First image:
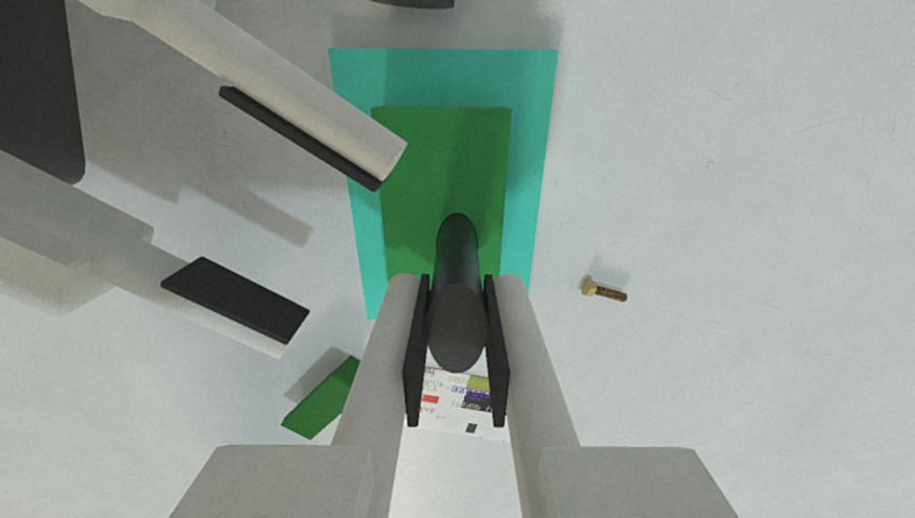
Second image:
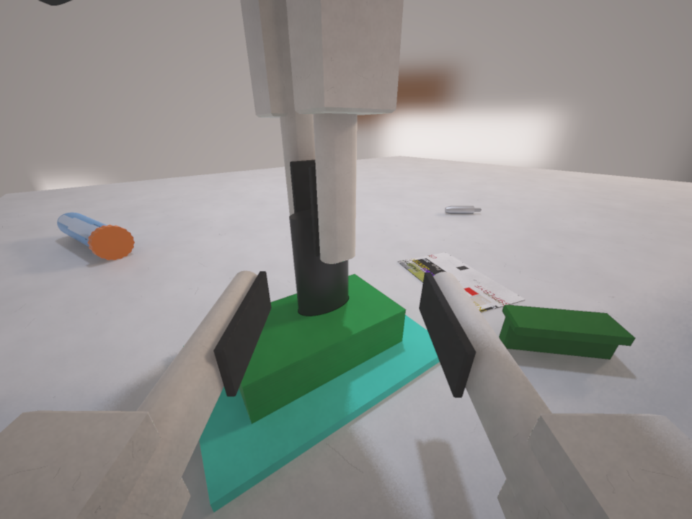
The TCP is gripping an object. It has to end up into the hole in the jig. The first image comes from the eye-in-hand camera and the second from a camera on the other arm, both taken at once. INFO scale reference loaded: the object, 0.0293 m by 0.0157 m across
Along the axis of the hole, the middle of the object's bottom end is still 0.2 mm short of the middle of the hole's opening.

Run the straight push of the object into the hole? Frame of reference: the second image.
Yes. It's lined up and straight, so slide it straight in.
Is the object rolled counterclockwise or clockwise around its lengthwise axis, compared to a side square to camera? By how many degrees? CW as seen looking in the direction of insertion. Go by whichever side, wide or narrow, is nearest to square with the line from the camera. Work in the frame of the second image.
28° counterclockwise
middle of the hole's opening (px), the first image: (457, 249)
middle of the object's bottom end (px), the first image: (457, 249)
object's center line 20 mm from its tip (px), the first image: (456, 274)
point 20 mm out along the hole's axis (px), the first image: (456, 274)
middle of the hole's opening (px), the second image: (324, 303)
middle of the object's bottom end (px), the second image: (324, 303)
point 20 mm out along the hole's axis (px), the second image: (322, 270)
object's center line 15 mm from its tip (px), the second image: (323, 278)
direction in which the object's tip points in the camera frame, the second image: [0.00, 0.90, 0.44]
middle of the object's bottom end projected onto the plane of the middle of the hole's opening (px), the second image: (324, 303)
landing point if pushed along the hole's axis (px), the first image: (457, 249)
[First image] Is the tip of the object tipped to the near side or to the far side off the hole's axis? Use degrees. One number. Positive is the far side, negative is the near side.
0
